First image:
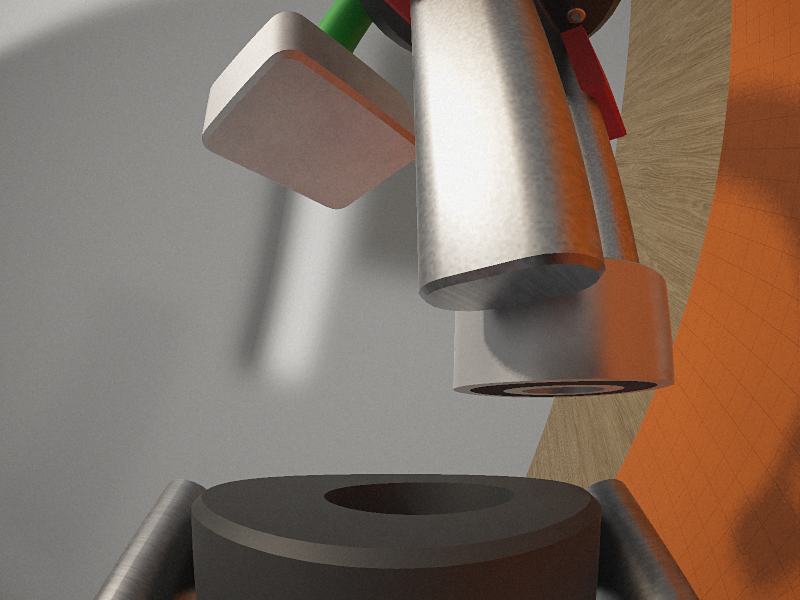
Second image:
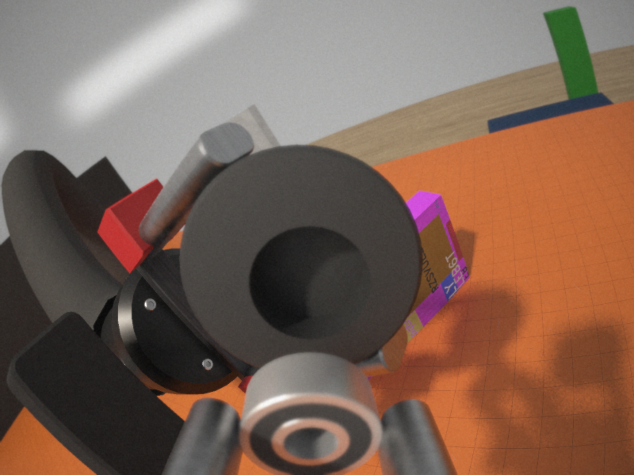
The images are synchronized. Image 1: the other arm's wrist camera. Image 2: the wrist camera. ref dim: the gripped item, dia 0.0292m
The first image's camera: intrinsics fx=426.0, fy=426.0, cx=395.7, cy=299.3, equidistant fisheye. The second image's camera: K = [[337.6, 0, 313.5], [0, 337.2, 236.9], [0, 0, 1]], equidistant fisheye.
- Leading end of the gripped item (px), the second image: [309, 402]
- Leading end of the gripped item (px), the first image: [563, 390]
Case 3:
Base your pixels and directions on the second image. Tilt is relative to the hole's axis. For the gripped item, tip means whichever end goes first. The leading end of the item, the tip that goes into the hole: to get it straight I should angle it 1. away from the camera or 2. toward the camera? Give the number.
1
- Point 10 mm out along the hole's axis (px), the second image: [309, 304]
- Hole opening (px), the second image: [309, 286]
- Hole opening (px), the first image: [419, 495]
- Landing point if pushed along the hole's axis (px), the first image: [566, 503]
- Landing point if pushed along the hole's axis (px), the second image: [309, 365]
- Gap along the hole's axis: 14.9 mm
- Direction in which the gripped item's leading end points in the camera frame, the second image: [-0.03, -0.28, 0.96]
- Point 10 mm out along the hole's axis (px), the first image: [419, 432]
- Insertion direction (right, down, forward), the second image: [0.00, -0.24, 0.97]
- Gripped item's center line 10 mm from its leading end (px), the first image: [562, 315]
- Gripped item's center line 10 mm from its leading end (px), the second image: [310, 434]
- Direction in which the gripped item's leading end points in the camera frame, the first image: [-0.06, 0.96, -0.28]
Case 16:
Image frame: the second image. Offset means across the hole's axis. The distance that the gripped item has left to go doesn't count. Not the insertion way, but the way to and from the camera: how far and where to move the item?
23.2 mm closer to the camera
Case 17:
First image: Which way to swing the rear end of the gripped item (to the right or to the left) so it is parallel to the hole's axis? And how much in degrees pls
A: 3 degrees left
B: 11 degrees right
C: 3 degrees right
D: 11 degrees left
A
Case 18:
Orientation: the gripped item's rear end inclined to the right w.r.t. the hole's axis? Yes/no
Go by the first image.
Yes
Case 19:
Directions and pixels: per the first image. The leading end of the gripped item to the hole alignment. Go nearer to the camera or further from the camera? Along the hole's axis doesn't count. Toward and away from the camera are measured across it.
Further
